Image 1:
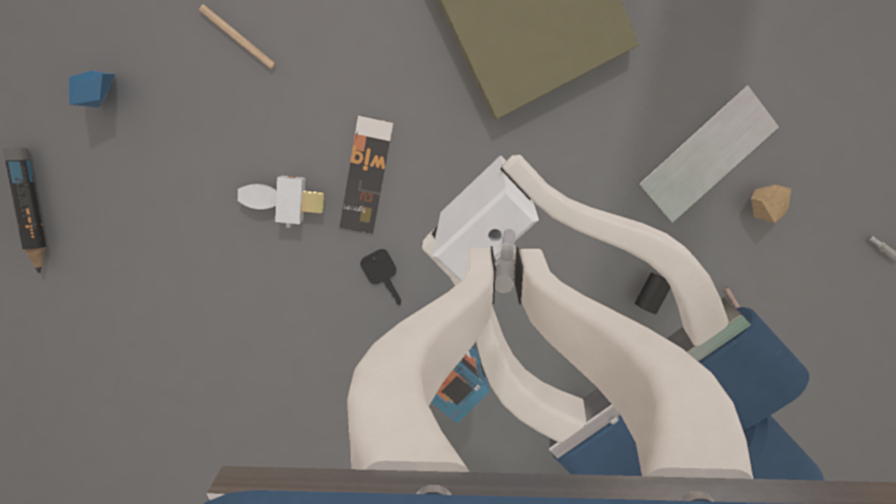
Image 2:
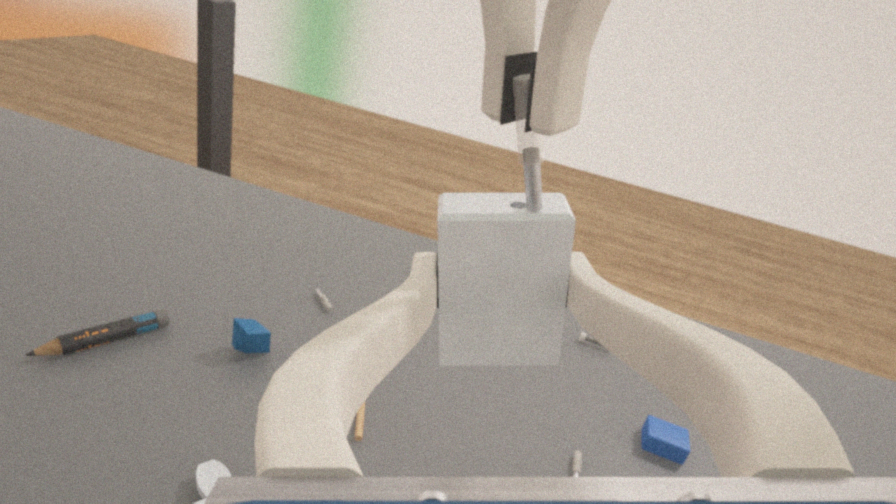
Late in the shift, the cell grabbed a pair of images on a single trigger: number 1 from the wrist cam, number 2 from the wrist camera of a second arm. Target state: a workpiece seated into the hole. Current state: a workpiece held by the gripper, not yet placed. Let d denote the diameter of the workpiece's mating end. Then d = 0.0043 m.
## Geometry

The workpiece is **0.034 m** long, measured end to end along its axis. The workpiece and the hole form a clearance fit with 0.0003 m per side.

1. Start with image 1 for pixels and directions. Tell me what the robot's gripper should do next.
Tilt the workpiece's tail end 6° right and 4° to the near side, pivoting on its tip. Shift the workpiece 5 mm left. Then push it straight in.
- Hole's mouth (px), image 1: (495, 235)
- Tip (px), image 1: (509, 234)
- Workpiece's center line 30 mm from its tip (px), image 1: (504, 276)
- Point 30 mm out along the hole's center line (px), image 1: (497, 270)
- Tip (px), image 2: (534, 208)
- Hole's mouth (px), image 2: (518, 205)
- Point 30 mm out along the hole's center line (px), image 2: (525, 93)
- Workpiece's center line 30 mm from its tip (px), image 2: (527, 95)
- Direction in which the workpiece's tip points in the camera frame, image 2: [0.13, 0.87, 0.47]
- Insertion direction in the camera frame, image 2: [0.00, 0.88, 0.48]
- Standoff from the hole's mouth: 0 mm
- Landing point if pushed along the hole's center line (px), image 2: (534, 209)
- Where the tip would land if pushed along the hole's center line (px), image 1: (509, 233)
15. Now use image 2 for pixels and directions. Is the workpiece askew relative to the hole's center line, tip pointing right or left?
Right
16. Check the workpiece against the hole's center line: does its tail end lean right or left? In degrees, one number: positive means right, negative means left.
-7
